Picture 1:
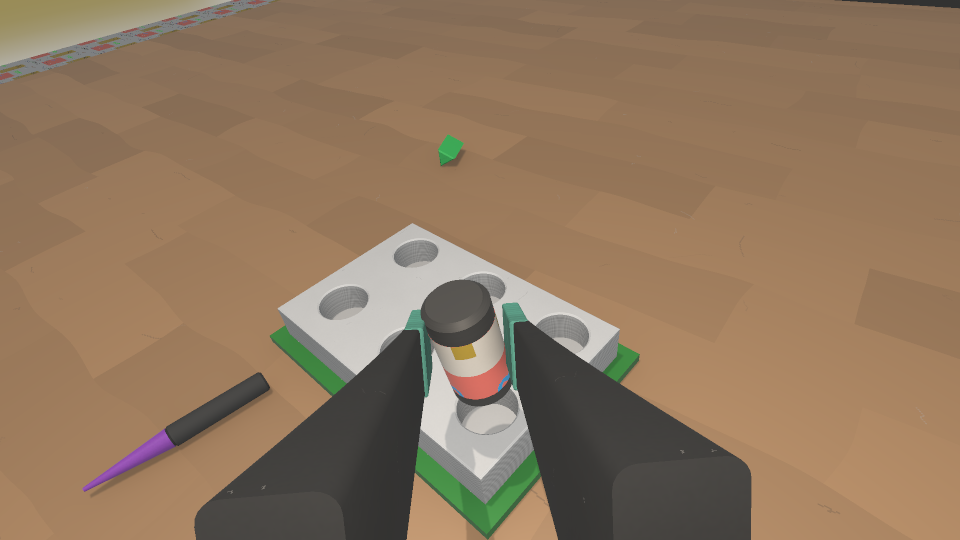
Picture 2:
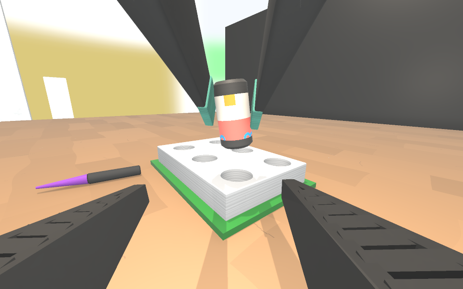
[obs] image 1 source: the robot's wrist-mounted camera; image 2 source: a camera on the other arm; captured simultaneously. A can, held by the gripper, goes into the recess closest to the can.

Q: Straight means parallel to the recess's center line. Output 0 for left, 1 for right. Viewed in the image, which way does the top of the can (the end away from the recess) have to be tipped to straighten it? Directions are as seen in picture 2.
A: 1
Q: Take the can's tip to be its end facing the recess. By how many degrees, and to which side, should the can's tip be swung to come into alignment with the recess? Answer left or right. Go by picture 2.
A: 8 degrees, left
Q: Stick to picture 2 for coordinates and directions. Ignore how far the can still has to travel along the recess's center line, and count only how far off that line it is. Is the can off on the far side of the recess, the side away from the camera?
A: No
